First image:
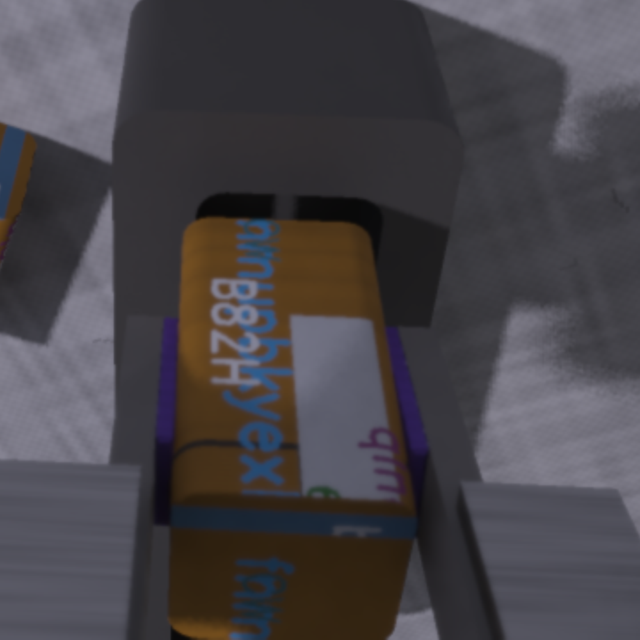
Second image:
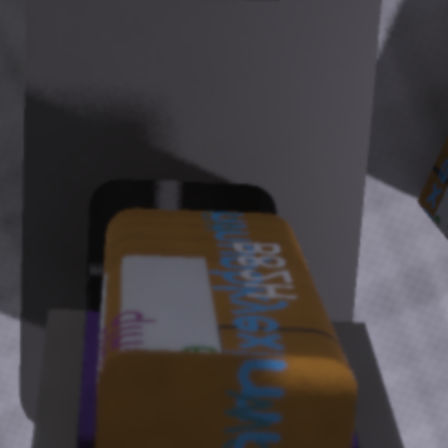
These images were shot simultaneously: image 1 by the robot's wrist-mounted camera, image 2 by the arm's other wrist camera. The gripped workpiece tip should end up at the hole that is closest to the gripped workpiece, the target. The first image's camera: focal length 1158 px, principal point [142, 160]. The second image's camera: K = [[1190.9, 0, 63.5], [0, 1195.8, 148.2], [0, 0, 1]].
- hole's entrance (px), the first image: [284, 267]
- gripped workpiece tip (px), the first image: [271, 291]
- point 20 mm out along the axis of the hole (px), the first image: [291, 371]
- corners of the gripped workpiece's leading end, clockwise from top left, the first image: [183, 215], [373, 223], [353, 360], [179, 353]
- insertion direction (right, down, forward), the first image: [0.06, -0.57, 0.82]
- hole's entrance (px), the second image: [179, 271]
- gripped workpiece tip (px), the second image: [196, 299]
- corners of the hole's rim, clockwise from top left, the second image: [89, 177], [279, 185], [266, 361], [84, 353]
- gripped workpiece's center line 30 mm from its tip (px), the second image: [211, 405]
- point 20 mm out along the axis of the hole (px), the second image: [186, 328]
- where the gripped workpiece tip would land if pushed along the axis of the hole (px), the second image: [193, 281]
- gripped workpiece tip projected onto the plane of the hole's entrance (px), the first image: [270, 259]

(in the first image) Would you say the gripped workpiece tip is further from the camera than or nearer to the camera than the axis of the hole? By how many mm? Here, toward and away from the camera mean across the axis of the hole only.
nearer, 2 mm

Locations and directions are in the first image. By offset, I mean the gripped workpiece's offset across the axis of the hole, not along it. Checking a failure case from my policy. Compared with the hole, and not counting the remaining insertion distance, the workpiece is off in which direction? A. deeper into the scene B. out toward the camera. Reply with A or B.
B

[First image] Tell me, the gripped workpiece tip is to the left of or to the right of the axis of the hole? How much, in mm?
left, 2 mm

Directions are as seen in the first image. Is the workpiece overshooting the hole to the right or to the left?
left
